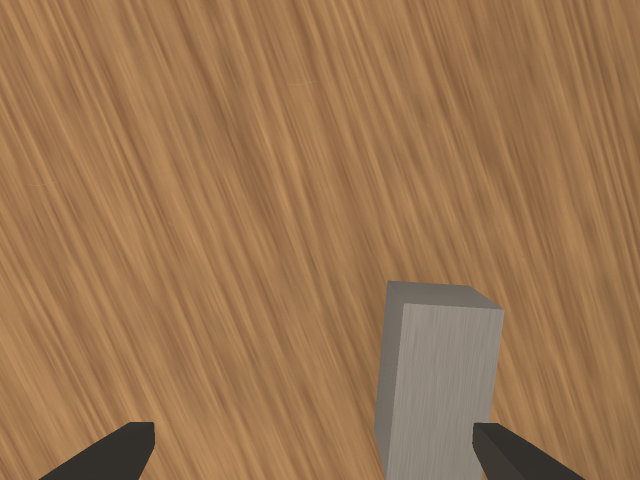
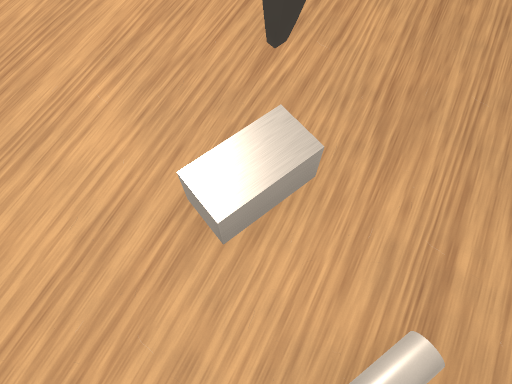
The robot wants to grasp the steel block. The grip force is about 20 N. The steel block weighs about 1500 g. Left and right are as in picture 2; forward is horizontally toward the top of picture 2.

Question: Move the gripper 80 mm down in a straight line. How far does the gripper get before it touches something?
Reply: About 72 mm
